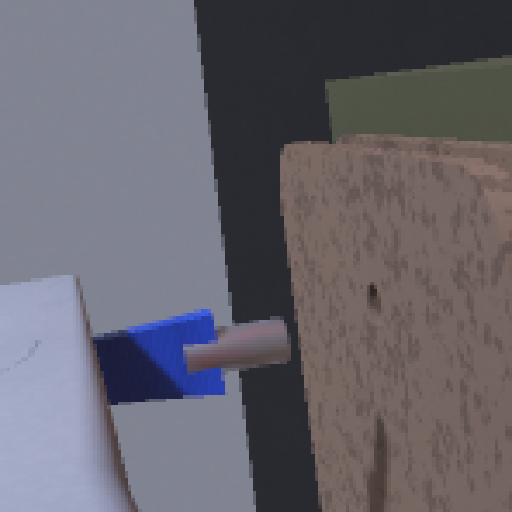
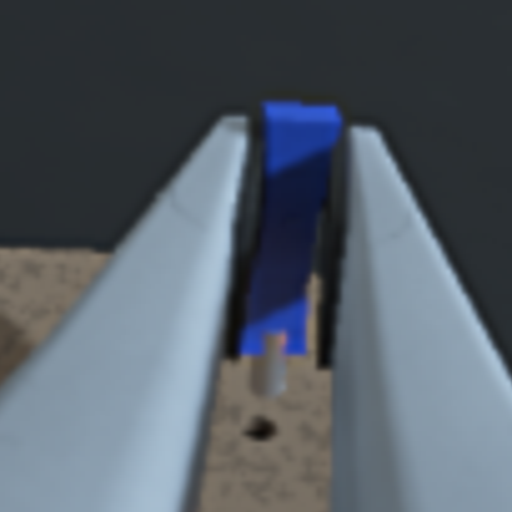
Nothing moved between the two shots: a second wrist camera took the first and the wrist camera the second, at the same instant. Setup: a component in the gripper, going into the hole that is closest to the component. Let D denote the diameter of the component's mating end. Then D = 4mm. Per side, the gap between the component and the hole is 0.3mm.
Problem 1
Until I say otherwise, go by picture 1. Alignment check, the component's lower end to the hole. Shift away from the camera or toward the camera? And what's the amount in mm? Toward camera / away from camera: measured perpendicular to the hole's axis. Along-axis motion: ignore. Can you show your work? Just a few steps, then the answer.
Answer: Picture 1: tip at (284, 339), hole at (375, 307)
Picture 2: tip at (265, 387), hole at (258, 428)
Let g be the gap along the axis, d the offset away from picture 1's camera, and s the offset downward in picture 1
s ≈ 1.7 mm
In picture 1 it looks 8.1 mm out along the axis: 0.97 g + 0.24 d = 8.1
In picture 2 it looks -0.1 mm across the axis (right is positive): -0.43 d - 0.9 s = -0.1
Solving: g = 9.2 mm, d = -3.3 mm
=> Away, 3.3 mm
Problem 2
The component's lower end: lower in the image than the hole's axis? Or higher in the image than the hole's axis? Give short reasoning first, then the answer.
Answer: Tip at (284, 339), hole at (375, 307)
Gap along the axis ≈ 9.2 mm
Pushed straight in, it lands at (387, 324)
Its miss has a component of 18.7 px down in the image
Scale that way ≈ 11.25 px/mm
Offset = 18.7 / 11.25 = 1.7 mm
=> Lower
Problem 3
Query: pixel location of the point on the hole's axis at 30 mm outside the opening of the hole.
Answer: (46, 353)
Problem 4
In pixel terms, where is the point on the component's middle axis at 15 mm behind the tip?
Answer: (116, 367)
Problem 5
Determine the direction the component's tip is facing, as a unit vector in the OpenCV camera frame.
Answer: [0.99, -0.16, 0.04]
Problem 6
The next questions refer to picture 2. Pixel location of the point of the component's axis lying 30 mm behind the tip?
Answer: (297, 153)
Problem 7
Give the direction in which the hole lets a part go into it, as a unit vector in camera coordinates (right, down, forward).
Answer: [-0.15, 0.93, 0.35]
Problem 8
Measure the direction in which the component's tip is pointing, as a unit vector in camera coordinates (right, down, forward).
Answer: [-0.13, 0.92, 0.36]
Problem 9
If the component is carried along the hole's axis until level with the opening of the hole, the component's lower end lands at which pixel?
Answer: (254, 448)
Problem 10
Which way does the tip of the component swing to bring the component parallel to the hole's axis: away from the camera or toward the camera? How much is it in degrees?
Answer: Toward, 1°
